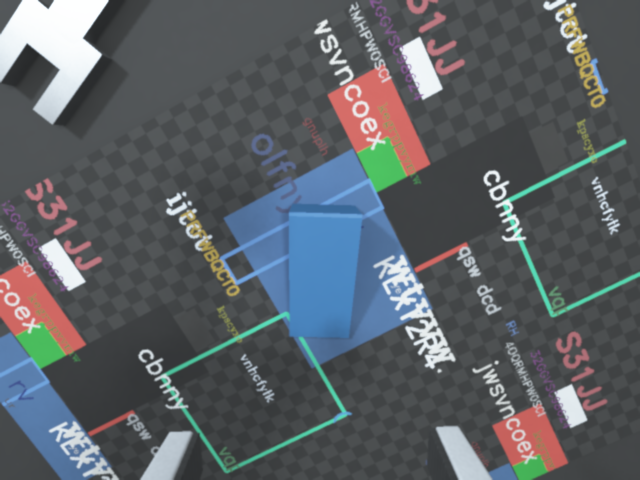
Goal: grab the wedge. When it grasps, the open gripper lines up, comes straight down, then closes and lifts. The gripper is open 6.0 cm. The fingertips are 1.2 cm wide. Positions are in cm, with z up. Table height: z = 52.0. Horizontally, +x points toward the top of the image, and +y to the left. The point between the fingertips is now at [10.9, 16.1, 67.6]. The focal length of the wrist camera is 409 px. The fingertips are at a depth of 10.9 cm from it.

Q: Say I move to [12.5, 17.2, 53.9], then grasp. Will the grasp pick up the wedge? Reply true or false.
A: false

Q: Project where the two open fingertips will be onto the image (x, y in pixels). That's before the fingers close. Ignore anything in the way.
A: [241, 259] and [344, 258]
